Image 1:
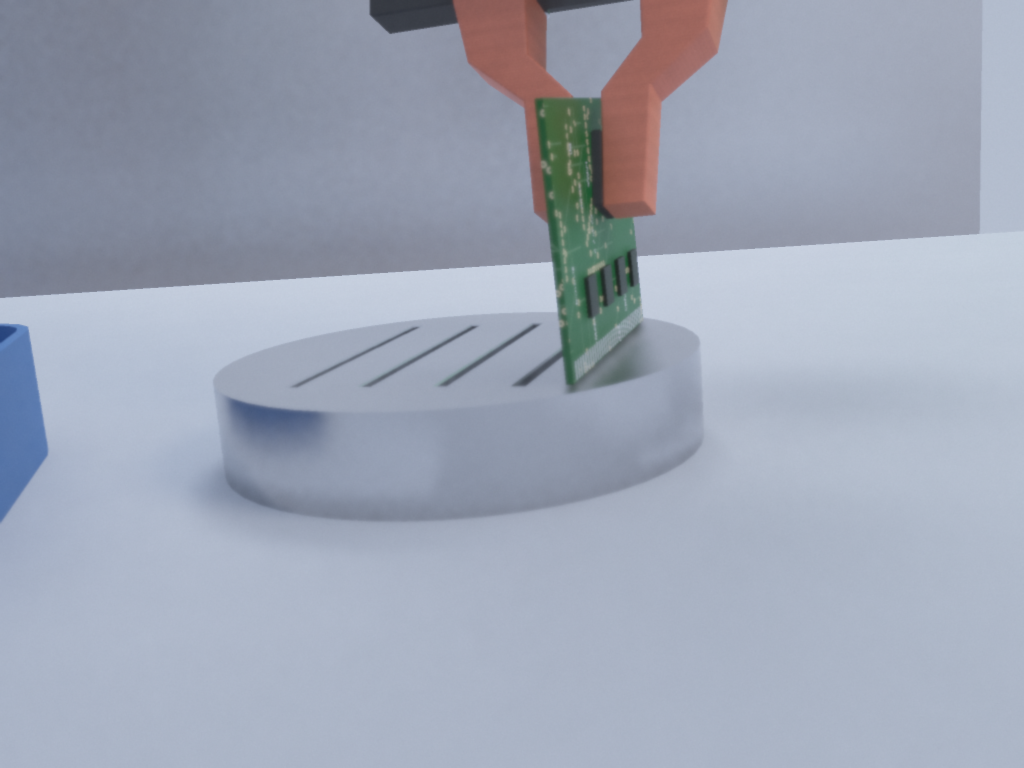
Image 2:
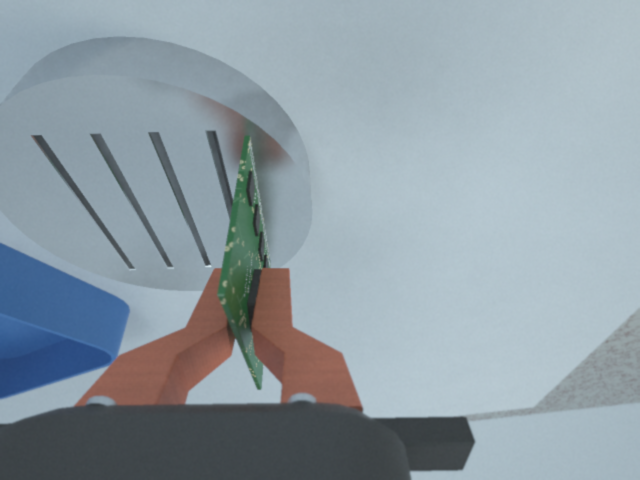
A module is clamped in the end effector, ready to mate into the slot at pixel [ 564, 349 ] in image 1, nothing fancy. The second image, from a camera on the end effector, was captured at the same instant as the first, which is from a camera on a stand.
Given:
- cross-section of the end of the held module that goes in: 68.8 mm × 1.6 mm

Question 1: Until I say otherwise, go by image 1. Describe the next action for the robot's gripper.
Swing the module's back end 3 deg right, pivoting on its leading end. Shift the module 9.8 mm left and 3.4 mm away from the camera. Then guide it straight in.
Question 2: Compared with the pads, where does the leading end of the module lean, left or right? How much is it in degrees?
0 deg
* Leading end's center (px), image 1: [609, 349]
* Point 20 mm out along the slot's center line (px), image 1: [558, 259]
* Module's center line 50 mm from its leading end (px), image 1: [585, 113]
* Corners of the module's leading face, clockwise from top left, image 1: [567, 383], [635, 322], [642, 321], [575, 383]
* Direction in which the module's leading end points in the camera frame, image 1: [0.12, 0.97, 0.20]
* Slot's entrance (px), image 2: [231, 211]
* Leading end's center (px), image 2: [260, 212]
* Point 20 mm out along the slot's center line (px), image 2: [226, 256]
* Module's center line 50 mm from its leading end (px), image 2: [246, 344]
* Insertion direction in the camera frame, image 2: [-0.06, -0.79, 0.61]
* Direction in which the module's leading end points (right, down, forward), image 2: [-0.02, -0.79, 0.61]
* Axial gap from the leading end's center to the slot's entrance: 0.2 mm
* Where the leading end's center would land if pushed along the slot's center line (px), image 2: [260, 212]
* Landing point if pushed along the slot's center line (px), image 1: [609, 350]
